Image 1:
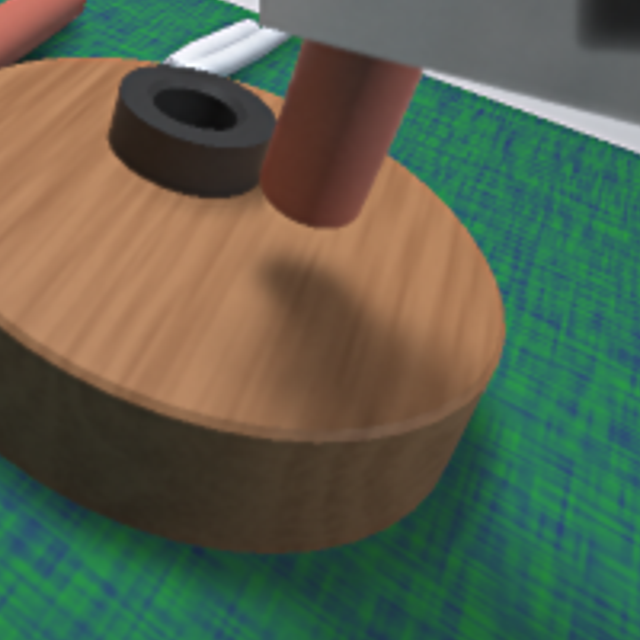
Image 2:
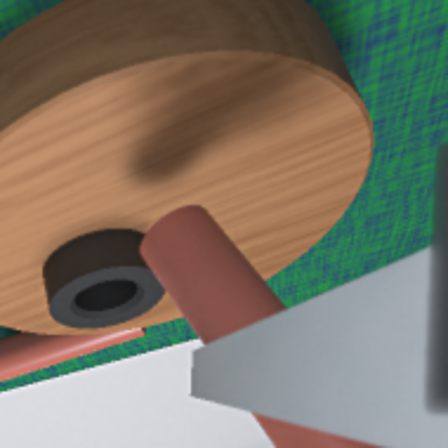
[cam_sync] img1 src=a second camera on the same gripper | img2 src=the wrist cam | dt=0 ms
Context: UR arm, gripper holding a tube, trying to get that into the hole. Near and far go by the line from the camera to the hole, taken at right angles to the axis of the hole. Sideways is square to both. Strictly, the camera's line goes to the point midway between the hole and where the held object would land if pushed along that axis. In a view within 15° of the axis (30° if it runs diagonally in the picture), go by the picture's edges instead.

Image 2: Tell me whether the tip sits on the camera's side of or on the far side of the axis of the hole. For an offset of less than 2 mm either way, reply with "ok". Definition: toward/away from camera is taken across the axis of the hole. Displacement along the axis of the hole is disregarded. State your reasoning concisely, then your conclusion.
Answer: Image 2: tip at (174, 234), hole at (106, 300)
Image 1: tip at (310, 188), hole at (196, 103)
Let g be the gap along the axis, d the offset away from image 2's camera, and s the offset to the right in image 2
s ≈ 17.1 mm
In image 2 it looks -9.3 mm out along the axis: 0.87 g + 0.48 d - 0.03 s = -9.3
In image 1 it looks 19.0 mm across the axis (right is positive): -0.94 d - 0.34 s = 19.0
Solving: g = 4.5 mm, d = -26.4 mm
=> Camera's side
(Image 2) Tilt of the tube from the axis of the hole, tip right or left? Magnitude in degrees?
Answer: 16 degrees left
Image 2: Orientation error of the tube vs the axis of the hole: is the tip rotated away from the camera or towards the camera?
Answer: Away
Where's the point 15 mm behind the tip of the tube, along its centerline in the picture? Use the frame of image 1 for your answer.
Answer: (337, 119)
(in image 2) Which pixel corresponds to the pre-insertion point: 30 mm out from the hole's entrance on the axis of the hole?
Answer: (133, 414)
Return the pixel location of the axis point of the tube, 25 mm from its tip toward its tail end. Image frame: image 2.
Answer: (244, 327)
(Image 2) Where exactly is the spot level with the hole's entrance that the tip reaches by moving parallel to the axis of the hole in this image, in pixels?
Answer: (169, 216)
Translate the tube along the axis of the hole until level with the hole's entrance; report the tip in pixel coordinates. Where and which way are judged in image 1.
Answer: (302, 213)
